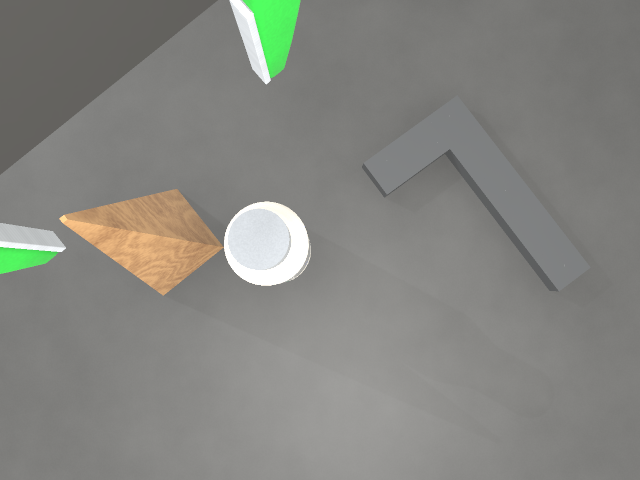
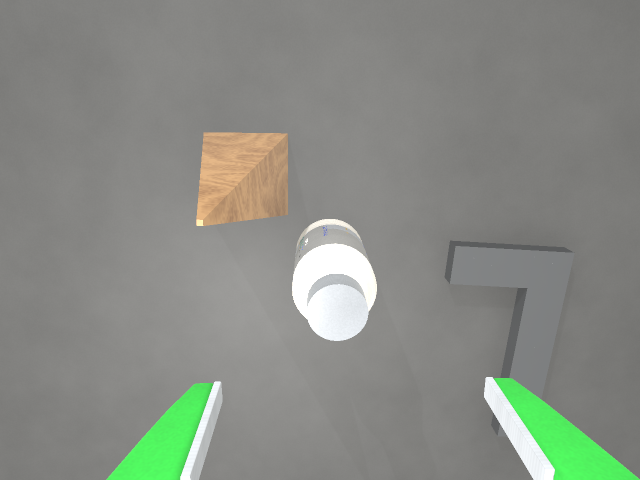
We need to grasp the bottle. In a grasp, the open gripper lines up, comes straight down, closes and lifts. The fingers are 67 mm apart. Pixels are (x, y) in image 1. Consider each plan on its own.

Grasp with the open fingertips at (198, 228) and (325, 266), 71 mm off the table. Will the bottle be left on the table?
No.

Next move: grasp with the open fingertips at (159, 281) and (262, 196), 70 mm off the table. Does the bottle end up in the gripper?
No

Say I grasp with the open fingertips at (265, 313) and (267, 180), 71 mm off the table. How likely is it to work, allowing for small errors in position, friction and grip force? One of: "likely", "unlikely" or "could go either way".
likely
